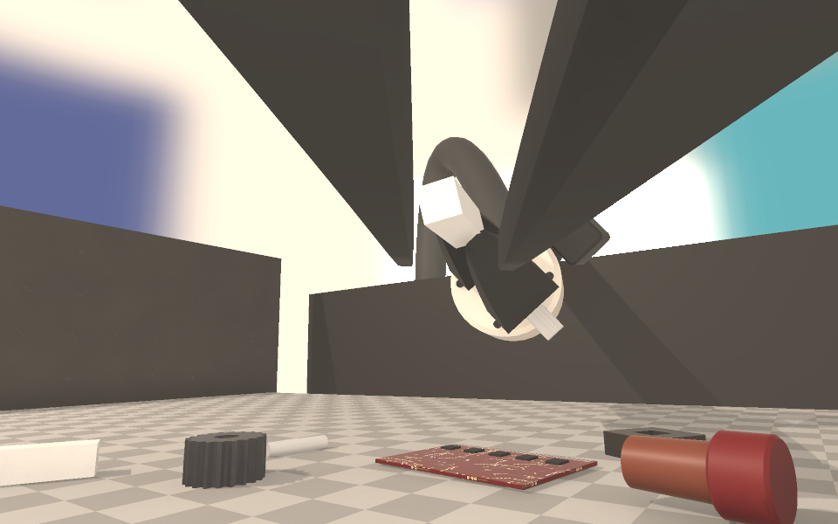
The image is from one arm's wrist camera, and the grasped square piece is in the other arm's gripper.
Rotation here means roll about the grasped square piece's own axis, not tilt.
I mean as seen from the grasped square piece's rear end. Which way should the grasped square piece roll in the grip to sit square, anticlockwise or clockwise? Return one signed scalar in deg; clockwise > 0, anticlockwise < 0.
30
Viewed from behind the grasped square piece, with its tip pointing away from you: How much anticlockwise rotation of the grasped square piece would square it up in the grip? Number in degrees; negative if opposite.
-30
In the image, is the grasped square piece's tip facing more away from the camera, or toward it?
toward
